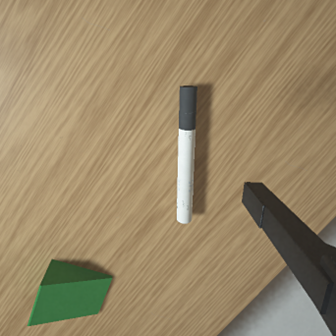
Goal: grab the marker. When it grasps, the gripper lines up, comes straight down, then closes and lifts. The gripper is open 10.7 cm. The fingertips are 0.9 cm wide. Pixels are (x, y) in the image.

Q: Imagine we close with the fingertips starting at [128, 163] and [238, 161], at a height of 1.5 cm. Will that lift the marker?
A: No.
